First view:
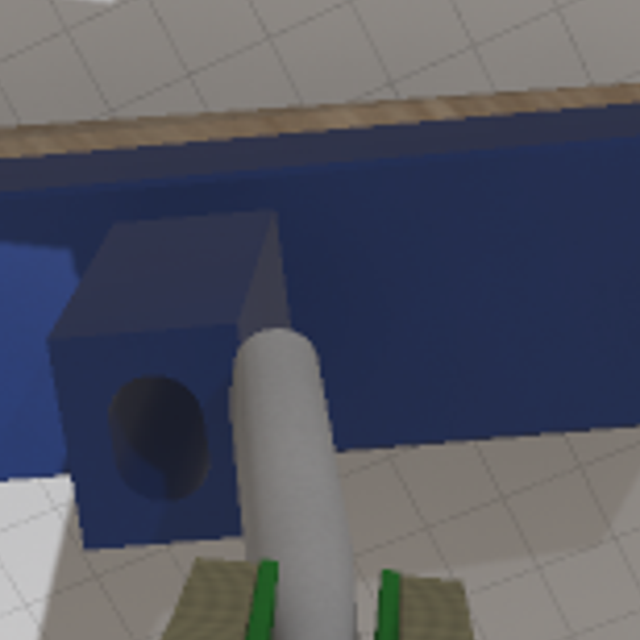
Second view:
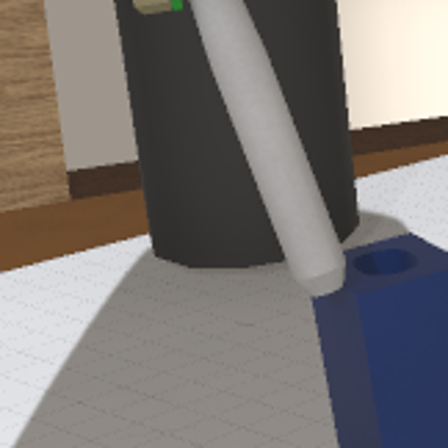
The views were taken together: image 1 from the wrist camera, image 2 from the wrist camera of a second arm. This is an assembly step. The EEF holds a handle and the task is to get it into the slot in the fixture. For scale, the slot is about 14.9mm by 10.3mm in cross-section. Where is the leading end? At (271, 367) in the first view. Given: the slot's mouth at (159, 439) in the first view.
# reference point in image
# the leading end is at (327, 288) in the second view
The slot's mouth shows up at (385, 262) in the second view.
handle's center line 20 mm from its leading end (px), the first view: (284, 463)
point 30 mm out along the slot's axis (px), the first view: (112, 564)
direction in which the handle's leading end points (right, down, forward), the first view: [-0.17, -0.46, 0.87]
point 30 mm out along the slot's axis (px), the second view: (358, 96)
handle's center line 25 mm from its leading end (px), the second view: (273, 148)
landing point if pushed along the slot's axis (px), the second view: (327, 293)
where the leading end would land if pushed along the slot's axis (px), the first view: (271, 364)
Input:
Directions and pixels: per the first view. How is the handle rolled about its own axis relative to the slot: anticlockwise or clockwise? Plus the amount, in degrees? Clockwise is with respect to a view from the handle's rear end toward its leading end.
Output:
13° clockwise
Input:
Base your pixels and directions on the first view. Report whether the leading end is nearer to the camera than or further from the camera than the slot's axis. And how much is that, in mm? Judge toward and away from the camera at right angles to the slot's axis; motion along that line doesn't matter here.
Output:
12 mm nearer
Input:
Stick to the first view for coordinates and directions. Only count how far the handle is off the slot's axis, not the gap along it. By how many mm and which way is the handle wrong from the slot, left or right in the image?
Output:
9 mm right
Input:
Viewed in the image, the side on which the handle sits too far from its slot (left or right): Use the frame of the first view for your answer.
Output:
Right
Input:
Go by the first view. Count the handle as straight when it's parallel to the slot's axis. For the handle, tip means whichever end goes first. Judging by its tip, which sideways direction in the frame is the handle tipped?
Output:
Left
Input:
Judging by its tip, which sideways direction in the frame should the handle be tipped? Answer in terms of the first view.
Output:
Right
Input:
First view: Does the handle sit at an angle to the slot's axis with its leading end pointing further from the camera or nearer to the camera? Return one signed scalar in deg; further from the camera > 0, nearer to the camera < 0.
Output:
-4
